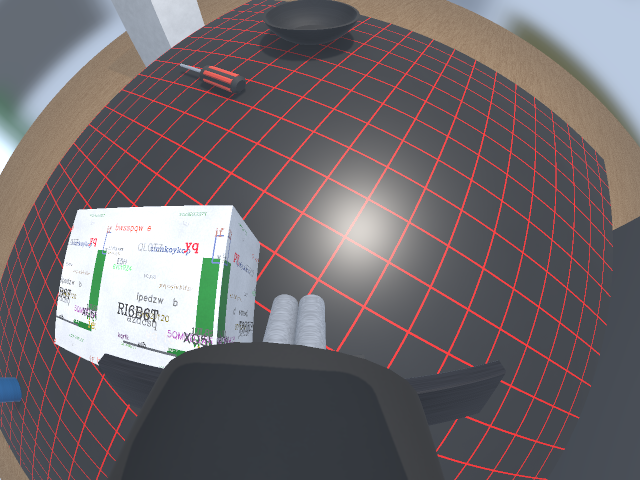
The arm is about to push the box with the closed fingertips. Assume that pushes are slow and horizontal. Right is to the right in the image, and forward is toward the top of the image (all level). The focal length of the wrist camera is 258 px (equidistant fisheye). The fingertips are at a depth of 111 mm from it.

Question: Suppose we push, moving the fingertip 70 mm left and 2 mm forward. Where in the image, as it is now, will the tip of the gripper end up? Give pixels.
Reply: (163, 298)

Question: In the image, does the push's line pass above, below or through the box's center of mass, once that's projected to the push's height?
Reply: Through it

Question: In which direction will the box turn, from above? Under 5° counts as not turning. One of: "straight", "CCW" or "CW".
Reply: straight
